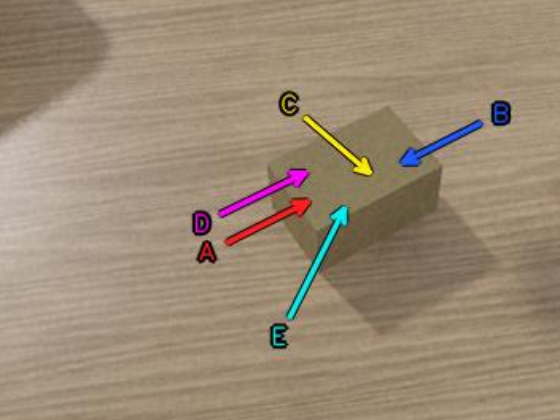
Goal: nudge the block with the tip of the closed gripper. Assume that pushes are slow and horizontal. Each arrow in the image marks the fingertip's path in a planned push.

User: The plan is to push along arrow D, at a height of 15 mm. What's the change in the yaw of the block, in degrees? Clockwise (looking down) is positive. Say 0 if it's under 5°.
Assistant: 16

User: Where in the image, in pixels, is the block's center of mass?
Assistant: (354, 187)

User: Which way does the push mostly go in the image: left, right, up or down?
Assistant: right
